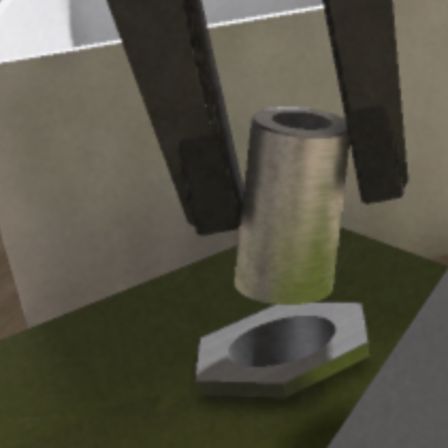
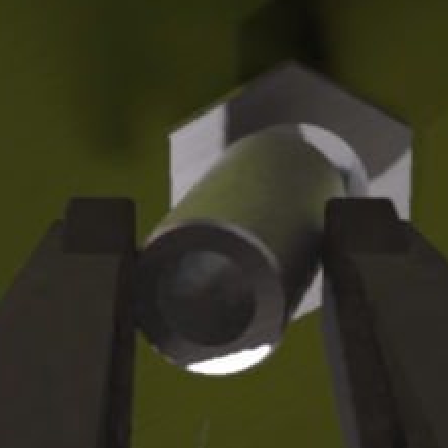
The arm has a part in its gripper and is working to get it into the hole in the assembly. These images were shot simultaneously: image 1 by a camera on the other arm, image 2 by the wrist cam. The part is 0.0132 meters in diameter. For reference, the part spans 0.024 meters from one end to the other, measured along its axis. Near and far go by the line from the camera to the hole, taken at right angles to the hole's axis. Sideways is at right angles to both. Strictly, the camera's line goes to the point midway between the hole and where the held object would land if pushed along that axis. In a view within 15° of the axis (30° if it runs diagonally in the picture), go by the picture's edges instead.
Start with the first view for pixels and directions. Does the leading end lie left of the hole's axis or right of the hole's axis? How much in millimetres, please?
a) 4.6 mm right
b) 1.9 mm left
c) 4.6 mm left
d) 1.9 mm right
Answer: d

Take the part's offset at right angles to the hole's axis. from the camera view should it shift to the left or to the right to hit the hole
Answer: to the left

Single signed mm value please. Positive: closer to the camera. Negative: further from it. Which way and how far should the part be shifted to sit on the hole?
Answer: -3.3

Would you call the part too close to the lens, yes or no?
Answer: Yes
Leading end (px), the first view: (284, 284)
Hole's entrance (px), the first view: (282, 340)
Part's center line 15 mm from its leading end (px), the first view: (295, 184)
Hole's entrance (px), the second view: (290, 197)
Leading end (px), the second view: (275, 201)
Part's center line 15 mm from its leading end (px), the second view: (235, 258)
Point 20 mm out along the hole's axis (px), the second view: (307, 276)
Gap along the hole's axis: 9.7 mm
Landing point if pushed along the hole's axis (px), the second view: (269, 167)
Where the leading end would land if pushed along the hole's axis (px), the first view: (297, 346)
